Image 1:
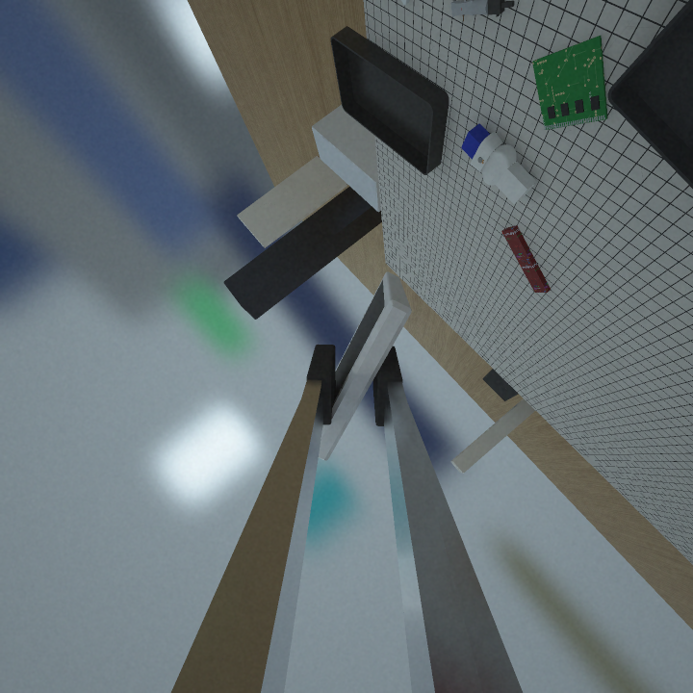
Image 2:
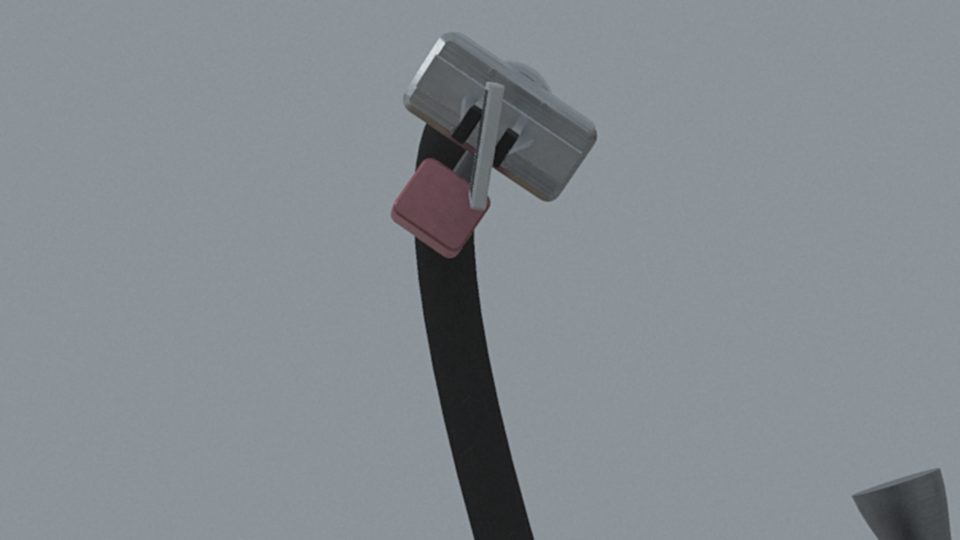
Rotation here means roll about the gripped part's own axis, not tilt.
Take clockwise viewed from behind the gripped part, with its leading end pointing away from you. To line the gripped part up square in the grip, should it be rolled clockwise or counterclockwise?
Counterclockwise
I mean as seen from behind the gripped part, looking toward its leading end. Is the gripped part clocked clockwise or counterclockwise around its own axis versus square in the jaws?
Clockwise
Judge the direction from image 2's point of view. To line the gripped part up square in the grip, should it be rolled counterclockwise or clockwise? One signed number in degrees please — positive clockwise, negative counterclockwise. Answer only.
+25
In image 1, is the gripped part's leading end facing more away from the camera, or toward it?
Away
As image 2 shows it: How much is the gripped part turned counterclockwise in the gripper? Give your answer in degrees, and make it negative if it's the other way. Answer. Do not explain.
+25
